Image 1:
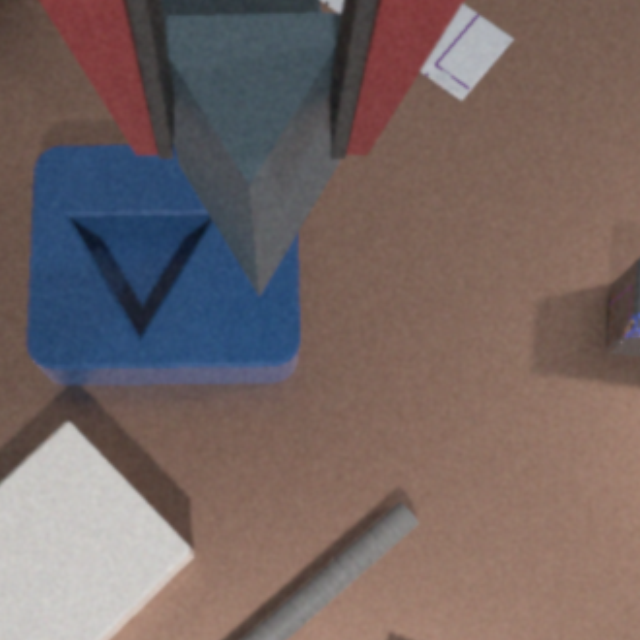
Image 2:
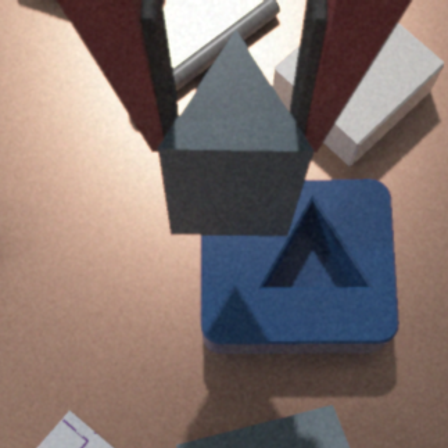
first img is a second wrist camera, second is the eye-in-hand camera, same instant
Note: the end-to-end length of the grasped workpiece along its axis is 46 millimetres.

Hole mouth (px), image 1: (140, 253)
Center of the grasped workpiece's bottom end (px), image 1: (259, 207)
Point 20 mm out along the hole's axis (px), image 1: (128, 216)
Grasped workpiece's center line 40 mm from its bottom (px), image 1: (251, 93)
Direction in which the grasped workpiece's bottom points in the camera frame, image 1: [0.04, 0.21, 0.98]
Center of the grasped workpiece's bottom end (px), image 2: (229, 204)
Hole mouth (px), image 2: (314, 257)
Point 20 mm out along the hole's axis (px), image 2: (323, 233)
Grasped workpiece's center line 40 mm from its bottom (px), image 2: (234, 125)
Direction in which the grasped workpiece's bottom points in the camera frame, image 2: [-0.04, 0.21, 0.98]
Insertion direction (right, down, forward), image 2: [-0.01, 0.21, 0.98]
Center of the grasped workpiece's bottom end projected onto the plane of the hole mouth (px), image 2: (229, 245)
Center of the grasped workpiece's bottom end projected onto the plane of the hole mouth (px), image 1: (259, 268)
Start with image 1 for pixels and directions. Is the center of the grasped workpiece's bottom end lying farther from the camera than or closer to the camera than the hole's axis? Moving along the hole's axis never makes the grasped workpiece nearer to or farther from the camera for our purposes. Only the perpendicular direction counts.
Closer
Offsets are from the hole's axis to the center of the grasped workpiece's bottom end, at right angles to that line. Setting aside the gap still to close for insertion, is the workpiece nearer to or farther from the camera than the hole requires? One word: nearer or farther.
nearer
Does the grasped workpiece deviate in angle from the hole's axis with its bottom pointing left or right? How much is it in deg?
Right, 1 deg
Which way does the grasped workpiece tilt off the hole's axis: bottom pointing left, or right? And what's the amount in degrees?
Right, 1 deg
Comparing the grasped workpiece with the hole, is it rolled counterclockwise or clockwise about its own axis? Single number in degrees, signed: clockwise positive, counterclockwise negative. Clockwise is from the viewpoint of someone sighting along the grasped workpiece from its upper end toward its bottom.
1
